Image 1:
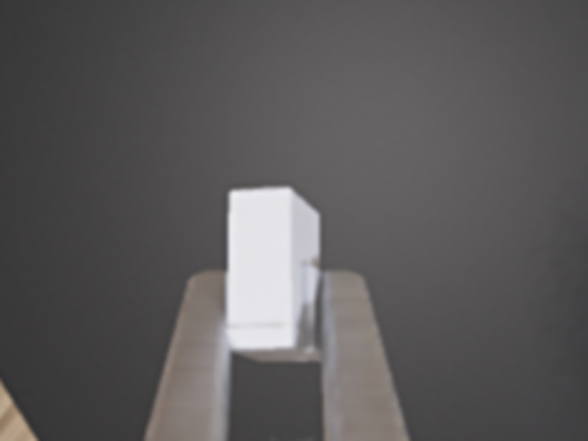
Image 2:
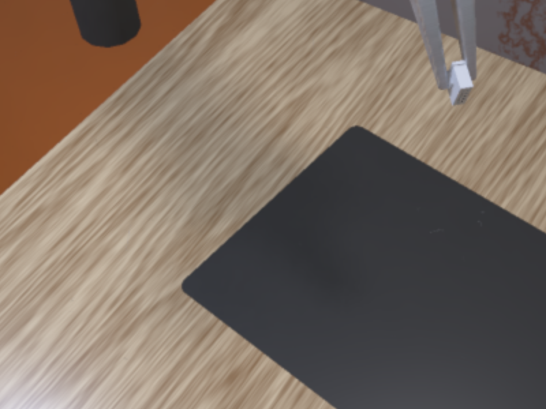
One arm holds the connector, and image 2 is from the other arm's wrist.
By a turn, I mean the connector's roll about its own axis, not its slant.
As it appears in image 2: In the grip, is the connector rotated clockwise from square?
Yes
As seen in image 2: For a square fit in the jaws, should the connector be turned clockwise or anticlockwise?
Anticlockwise
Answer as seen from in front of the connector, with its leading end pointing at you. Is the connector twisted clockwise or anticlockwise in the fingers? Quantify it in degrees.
Clockwise, 14°
